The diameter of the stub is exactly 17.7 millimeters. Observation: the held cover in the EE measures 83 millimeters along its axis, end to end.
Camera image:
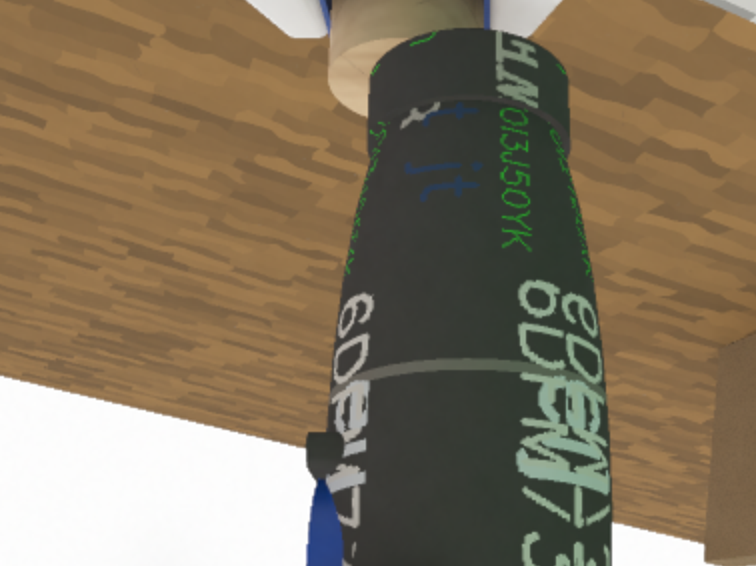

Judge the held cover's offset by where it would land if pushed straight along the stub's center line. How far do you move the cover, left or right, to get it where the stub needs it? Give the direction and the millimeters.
7 mm left
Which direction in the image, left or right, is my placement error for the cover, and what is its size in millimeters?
Right, 7 mm
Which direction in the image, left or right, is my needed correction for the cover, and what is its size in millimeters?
Left, 7 mm
